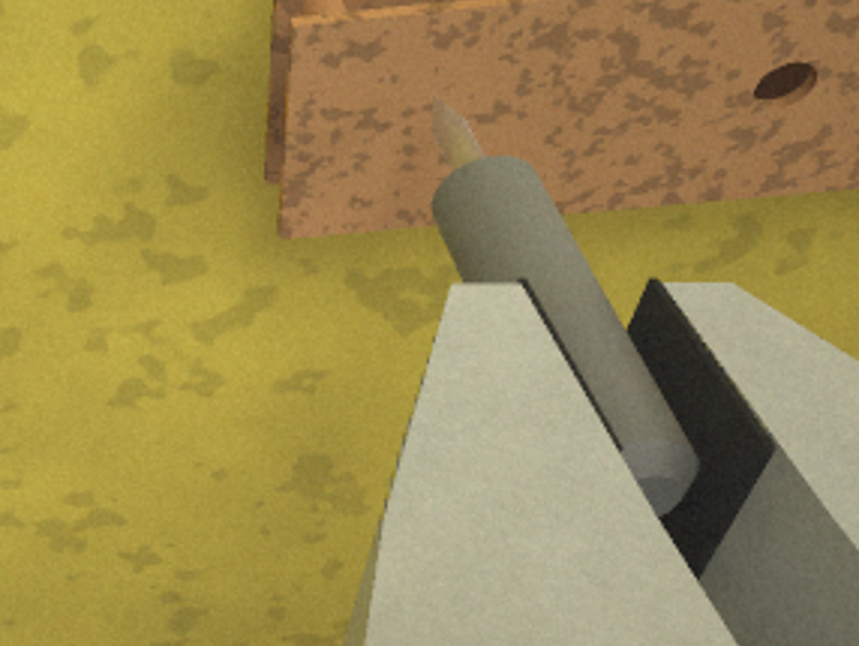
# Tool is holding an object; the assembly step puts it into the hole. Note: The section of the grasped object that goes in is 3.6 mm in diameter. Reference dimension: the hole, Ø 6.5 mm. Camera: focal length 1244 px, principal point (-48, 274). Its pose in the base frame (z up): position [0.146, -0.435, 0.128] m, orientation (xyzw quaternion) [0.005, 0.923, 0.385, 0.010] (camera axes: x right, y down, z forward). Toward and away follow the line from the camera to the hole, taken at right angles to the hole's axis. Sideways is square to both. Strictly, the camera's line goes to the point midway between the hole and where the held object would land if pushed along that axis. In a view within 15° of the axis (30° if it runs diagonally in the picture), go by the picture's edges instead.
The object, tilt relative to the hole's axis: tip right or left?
left
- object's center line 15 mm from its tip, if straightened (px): (472, 186)
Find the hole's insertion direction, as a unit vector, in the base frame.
[0.00, 0.00, -1.00]
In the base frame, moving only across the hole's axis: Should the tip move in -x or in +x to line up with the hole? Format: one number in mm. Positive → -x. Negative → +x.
40
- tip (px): (434, 98)
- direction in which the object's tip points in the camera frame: [-0.02, -0.69, 0.72]
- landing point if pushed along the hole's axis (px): (428, 83)
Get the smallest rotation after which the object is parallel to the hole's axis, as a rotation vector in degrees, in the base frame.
[-1, 2, 0]
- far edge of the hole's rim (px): (793, 103)
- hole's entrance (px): (785, 85)
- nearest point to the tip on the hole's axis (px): (796, 100)
